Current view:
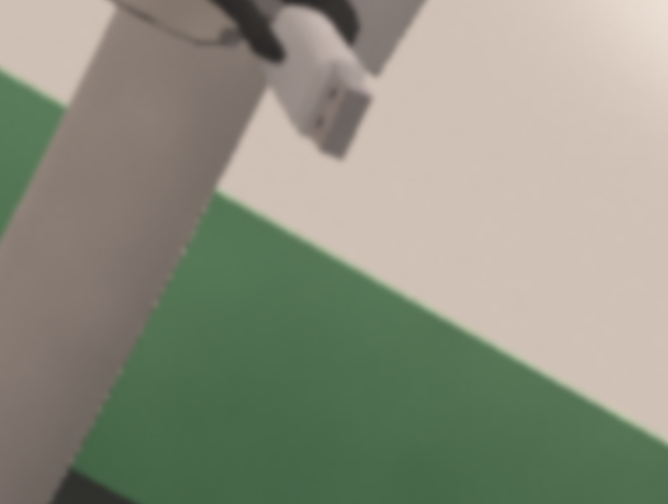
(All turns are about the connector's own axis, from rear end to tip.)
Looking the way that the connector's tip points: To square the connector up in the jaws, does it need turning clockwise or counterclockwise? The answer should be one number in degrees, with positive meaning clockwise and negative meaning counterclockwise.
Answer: -7
